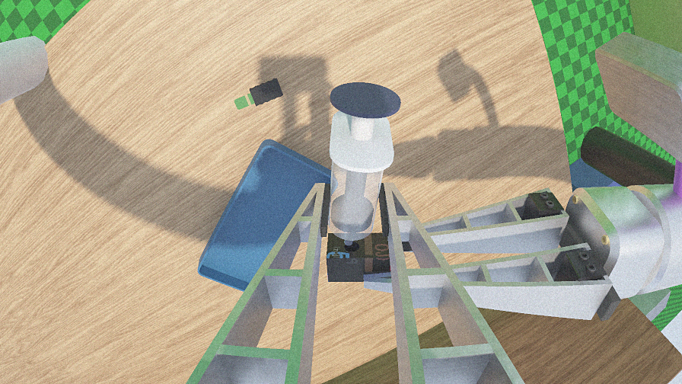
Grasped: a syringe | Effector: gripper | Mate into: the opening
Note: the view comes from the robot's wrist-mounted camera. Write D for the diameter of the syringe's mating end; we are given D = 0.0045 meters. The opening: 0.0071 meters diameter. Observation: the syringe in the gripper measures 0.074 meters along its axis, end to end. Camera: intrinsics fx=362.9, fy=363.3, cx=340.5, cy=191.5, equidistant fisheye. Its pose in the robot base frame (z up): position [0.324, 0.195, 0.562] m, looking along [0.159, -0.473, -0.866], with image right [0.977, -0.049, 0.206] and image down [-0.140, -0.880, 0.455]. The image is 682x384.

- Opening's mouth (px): (351, 246)
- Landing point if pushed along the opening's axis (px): (348, 246)
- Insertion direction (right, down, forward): [0.03, 0.83, 0.56]
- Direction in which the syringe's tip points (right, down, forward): [-0.07, 0.75, 0.66]
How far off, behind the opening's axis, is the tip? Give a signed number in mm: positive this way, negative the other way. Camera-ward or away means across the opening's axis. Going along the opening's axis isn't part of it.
0.4
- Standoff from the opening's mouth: 2.1 mm
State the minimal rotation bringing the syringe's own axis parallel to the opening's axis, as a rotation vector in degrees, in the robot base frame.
[-9, 0, 4]
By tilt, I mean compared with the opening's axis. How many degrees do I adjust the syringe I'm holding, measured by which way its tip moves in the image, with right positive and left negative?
5°
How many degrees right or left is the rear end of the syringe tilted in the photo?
5° right.
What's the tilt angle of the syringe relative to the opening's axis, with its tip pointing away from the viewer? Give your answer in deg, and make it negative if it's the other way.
8
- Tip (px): (348, 242)
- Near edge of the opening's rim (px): (351, 251)
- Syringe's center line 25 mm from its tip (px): (353, 203)
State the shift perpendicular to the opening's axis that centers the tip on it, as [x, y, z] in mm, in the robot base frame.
[1.4, -0.1, 0.8]
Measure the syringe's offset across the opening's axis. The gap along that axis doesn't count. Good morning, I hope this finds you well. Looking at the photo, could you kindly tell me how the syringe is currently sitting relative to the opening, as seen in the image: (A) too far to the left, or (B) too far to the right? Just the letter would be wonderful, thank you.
A
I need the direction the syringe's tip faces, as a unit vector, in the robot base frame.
[-0.06, -0.97, -0.25]
